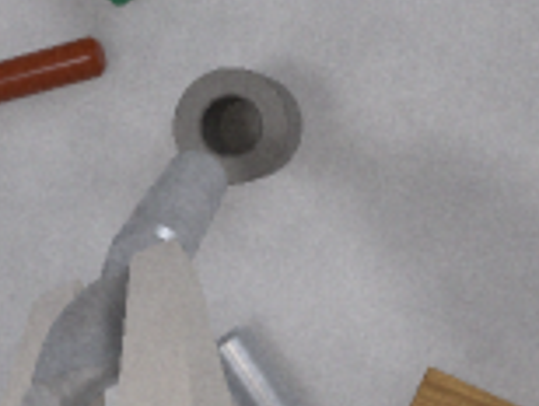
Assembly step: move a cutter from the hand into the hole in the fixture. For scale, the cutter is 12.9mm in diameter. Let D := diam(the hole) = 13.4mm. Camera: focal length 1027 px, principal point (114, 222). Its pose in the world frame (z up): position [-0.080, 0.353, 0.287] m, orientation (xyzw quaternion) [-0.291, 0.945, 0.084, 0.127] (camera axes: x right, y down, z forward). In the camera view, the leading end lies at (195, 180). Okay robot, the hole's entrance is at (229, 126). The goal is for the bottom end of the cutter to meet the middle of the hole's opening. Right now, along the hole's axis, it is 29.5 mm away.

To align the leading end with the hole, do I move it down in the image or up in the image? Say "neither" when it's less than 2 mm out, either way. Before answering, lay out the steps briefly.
Leading end at (195, 180), hole at (229, 126)
Gap along the axis ≈ 29.5 mm
Pushed straight in, it lands at (223, 174)
Its miss has a component of 48.2 px down in the image
Scale that way ≈ 4.51 px/mm
Offset = 48.2 / 4.51 = 10.7 mm
Answer: Up
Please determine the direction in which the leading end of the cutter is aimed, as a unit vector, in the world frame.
[0.16, -0.21, -0.96]
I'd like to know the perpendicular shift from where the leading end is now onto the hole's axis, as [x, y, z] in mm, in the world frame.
[4.8, -9.6, 0.0]
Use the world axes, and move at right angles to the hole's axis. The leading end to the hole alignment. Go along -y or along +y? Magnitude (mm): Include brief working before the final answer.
Move right ≈ 1.3 mm, along [-0.83, -0.55, 0.00]
Move down in the image ≈ -10.7 mm, along [-0.55, 0.83, 0.00]
y: 1.3 × -0.55 + -10.7 × 0.83 = -9.6 mm
Answer: 9.6 mm -y
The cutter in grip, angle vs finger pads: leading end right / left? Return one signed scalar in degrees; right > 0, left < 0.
5
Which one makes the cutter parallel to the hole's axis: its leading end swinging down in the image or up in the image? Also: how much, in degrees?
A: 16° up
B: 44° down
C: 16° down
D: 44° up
C
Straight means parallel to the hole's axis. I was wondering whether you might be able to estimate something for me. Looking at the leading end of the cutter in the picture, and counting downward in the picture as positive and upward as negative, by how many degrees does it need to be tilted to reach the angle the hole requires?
+16°
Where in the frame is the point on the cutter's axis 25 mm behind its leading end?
(168, 225)
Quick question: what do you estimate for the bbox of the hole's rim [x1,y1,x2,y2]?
[200, 96, 259, 156]
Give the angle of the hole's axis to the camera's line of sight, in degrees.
10
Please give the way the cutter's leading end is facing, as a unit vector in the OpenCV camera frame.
[0.26, -0.35, 0.90]
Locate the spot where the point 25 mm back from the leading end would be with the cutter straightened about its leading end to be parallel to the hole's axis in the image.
(164, 187)
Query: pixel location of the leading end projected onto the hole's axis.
(202, 125)
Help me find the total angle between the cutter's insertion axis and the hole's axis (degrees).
16
